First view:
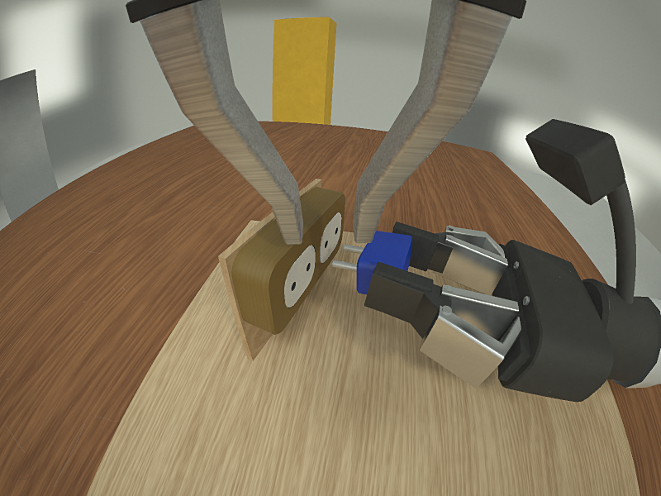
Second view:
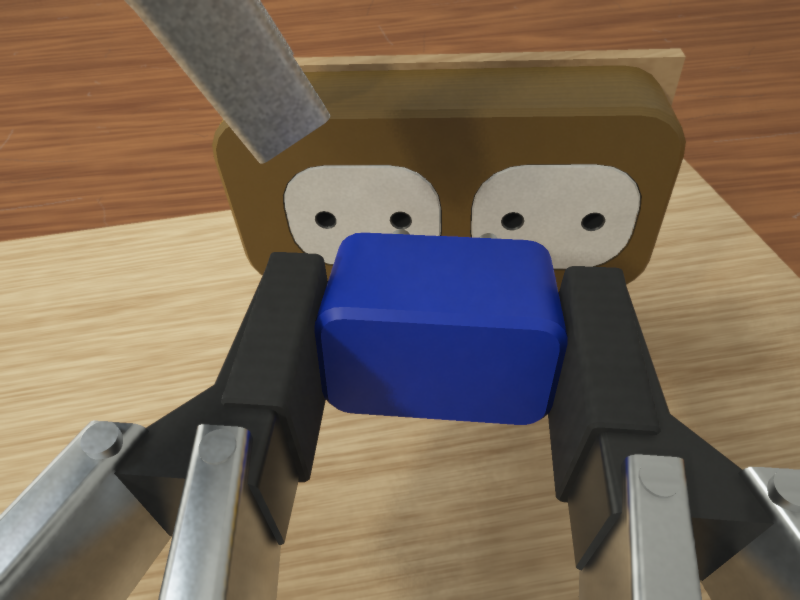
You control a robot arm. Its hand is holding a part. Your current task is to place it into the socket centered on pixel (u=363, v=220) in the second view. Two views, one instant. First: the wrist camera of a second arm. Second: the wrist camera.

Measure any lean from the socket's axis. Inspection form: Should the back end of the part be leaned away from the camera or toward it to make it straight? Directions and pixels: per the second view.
The back end should be leaned 7° away from the camera.
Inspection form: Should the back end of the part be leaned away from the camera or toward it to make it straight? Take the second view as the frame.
The back end should be leaned 7° away from the camera.
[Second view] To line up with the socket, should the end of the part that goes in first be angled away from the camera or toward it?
toward
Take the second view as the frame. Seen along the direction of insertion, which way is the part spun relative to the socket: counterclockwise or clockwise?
It's spun clockwise.
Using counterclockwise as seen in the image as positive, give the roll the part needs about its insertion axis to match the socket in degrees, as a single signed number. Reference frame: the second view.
3
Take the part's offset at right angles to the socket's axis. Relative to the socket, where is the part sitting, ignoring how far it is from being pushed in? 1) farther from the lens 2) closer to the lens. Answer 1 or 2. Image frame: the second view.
2
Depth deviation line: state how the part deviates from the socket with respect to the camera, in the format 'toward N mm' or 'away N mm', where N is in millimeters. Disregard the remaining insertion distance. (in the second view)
toward 10.1 mm
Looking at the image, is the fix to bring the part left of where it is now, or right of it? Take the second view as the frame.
The fix is to bring it left.
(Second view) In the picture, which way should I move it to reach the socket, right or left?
left
